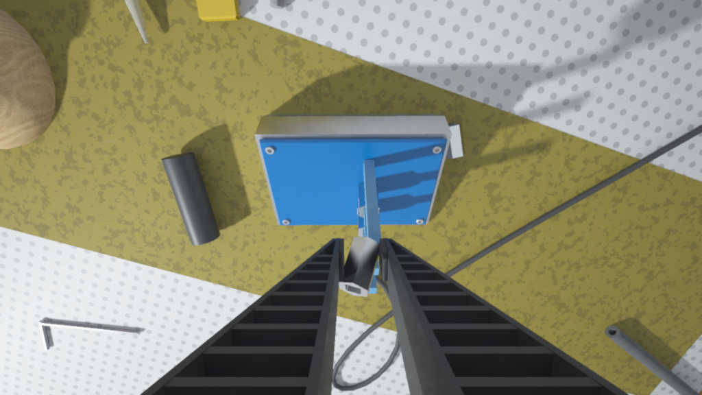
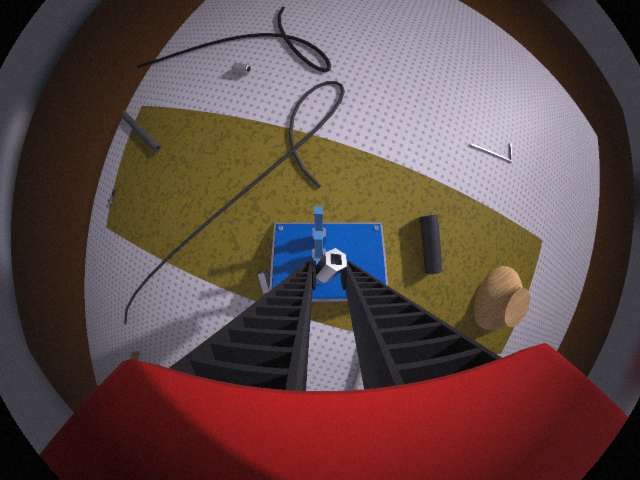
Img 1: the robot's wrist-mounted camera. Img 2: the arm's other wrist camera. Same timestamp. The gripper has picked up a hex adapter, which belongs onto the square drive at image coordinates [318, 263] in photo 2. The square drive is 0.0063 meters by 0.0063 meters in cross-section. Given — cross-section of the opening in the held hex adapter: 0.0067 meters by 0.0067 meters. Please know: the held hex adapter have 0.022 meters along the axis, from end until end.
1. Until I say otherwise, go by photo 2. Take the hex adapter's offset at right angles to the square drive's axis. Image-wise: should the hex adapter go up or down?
Up
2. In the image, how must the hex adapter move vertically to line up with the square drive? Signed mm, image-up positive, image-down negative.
+7 mm
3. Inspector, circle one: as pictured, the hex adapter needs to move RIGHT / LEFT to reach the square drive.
Left
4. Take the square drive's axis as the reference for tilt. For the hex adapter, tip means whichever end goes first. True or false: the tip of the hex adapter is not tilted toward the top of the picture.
True
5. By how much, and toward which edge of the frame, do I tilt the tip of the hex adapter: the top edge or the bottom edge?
8° toward the top edge
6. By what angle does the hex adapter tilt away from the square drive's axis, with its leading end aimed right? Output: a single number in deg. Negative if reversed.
-18
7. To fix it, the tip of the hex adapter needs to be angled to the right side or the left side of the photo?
It needs to be angled to the right side.
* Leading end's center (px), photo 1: (367, 244)
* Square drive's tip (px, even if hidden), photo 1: (374, 249)
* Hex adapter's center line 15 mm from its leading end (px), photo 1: (358, 274)
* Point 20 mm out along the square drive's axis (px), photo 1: (377, 287)
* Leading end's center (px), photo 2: (324, 272)
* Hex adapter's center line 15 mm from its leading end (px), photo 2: (331, 264)
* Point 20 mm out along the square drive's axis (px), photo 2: (317, 254)
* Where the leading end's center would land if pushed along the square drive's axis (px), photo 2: (324, 273)
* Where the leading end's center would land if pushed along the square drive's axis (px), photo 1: (367, 239)
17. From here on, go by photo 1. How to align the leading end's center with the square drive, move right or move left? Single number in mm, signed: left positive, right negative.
-3
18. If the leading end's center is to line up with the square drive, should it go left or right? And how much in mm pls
3 mm right
